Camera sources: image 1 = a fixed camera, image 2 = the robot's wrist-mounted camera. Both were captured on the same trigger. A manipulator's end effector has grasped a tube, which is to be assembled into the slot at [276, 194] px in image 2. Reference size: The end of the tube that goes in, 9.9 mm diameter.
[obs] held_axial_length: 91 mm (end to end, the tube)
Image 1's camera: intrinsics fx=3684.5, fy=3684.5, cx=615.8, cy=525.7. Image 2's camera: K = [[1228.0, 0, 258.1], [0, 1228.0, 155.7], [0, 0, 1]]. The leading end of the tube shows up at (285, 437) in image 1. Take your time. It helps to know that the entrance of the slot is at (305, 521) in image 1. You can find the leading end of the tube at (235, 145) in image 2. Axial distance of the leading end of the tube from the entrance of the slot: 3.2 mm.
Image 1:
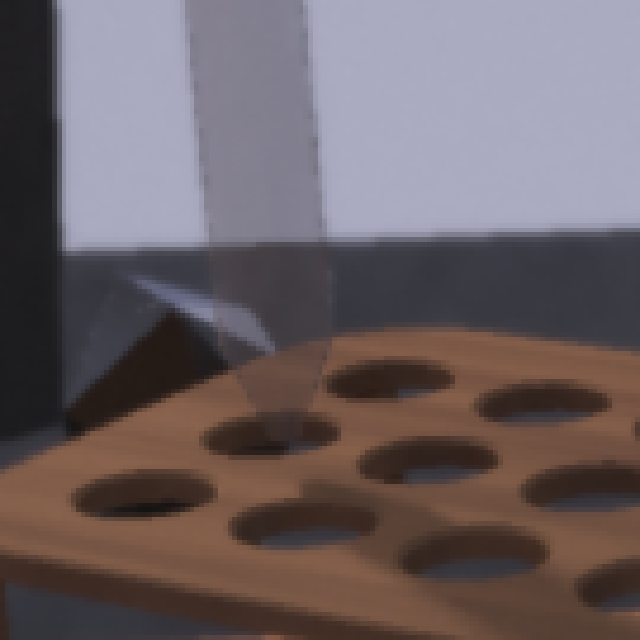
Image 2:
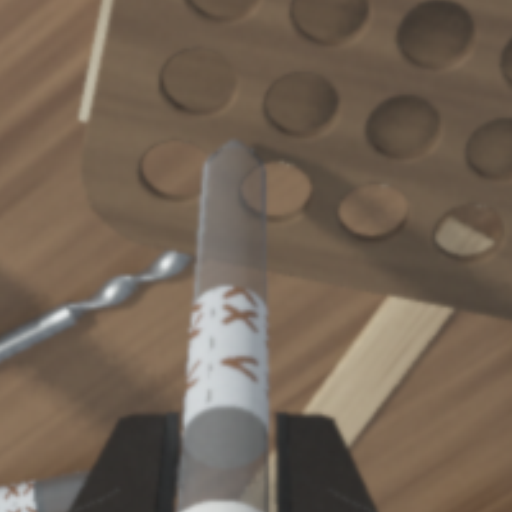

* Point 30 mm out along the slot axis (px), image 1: (273, 172)
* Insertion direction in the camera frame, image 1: [0.06, 0.94, 0.34]
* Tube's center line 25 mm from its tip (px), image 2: (232, 231)
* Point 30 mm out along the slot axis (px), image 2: (278, 301)
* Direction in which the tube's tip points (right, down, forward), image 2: [0.00, -0.51, 0.86]
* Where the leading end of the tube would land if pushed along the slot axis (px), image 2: (235, 135)
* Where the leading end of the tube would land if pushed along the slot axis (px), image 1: (288, 472)
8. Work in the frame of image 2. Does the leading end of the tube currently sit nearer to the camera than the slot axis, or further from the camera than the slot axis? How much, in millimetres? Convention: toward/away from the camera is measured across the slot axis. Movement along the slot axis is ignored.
11.6 mm nearer
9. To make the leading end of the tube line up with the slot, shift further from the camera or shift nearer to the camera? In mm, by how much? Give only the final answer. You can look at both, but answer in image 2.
11.6 mm further
